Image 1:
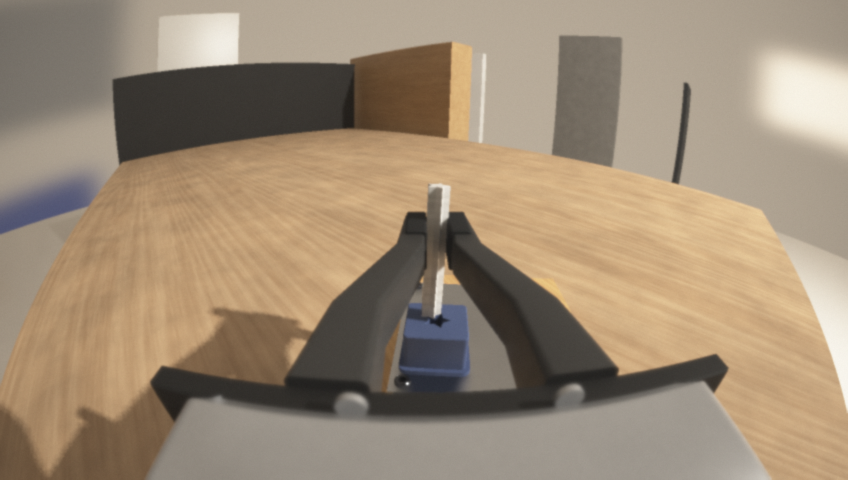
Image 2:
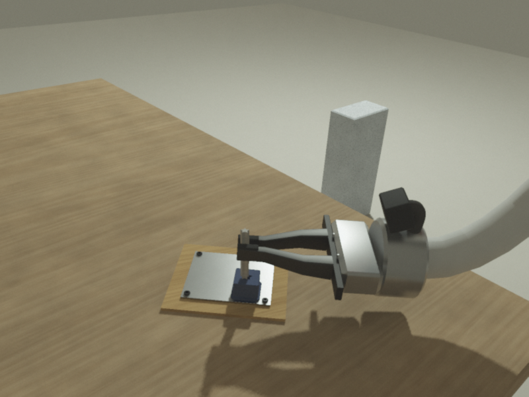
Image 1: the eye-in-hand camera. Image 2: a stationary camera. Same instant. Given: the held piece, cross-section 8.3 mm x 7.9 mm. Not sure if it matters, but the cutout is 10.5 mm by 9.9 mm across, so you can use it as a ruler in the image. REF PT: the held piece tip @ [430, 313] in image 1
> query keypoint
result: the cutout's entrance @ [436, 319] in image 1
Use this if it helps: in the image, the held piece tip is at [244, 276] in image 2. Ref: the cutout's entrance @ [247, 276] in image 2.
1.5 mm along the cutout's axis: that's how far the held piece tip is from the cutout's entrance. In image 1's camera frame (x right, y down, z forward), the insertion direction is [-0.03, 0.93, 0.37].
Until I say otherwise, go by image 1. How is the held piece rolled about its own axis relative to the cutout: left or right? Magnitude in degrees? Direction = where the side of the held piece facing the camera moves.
4° right

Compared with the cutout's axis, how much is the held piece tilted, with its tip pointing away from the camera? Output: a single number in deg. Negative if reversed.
-2

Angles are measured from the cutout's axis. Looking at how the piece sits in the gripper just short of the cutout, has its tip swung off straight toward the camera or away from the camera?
Its tip has swung 2° toward the camera.

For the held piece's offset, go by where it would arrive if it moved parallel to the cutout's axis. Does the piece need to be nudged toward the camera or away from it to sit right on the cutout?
Toward it

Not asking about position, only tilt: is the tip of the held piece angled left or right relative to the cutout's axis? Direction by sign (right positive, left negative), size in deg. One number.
-1
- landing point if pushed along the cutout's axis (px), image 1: [430, 316]
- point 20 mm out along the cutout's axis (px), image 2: [247, 260]
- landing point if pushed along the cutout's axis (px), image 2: [244, 278]
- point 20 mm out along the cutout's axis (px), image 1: [439, 277]
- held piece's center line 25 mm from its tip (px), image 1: [433, 258]
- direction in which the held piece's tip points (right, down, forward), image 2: [-0.02, 0.88, 0.47]
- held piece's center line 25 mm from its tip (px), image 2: [244, 255]

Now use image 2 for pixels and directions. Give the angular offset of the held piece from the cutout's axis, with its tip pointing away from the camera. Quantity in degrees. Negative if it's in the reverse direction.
-1

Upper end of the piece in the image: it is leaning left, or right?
left

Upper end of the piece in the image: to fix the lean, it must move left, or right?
right
